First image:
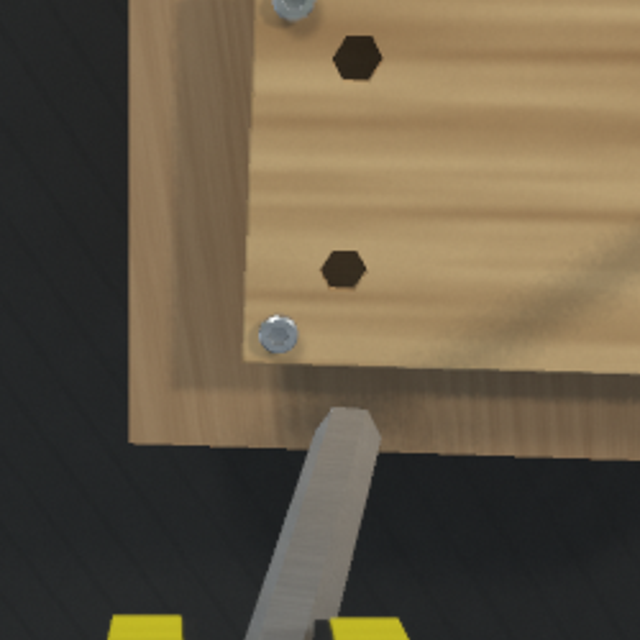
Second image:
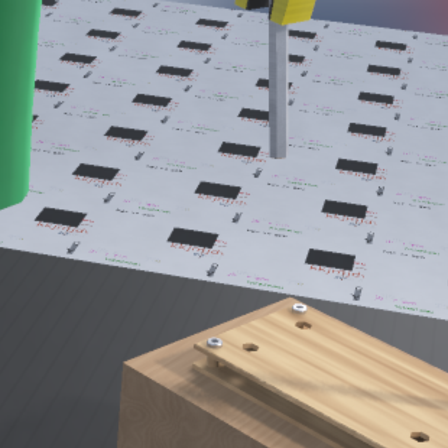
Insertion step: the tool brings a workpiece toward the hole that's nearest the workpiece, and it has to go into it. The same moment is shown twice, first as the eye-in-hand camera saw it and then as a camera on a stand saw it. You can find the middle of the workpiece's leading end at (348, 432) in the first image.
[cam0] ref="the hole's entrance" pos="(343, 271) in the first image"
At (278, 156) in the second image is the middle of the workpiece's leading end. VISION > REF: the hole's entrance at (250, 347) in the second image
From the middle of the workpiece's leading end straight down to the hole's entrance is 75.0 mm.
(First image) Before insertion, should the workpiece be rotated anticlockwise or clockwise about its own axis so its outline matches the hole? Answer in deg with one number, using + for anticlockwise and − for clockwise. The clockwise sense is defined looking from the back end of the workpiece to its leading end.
+1

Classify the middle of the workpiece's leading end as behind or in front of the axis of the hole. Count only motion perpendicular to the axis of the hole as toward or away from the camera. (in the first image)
In front

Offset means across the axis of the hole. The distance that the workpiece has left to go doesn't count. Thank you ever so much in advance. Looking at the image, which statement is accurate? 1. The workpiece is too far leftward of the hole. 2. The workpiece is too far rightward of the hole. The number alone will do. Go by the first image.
1

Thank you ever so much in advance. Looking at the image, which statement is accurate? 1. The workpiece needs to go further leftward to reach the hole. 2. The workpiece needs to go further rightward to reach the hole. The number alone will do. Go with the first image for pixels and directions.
2

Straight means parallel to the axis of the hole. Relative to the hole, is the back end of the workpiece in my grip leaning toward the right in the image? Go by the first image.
No

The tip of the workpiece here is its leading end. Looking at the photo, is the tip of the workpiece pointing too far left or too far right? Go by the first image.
It's pointing too far right.

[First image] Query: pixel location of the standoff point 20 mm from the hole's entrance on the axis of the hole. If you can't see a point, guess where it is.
(347, 314)

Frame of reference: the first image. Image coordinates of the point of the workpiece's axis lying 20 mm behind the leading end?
(324, 515)

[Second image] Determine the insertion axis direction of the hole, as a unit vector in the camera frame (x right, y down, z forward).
[-0.06, 0.88, 0.47]

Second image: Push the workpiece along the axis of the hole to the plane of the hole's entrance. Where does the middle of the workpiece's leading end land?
(255, 341)

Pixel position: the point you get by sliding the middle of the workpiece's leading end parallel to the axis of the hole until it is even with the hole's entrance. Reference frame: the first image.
(332, 236)

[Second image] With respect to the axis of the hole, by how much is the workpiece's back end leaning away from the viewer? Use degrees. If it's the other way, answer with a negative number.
+5

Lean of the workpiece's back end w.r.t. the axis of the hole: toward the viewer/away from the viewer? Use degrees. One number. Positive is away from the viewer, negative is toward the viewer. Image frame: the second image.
+5
